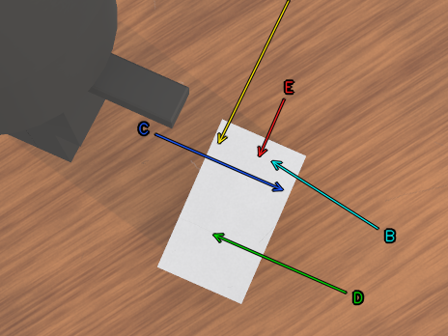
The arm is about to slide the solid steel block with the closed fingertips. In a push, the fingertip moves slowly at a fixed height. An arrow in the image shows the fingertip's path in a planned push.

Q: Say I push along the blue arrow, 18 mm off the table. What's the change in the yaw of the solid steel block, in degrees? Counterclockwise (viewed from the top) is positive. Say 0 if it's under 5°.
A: -51
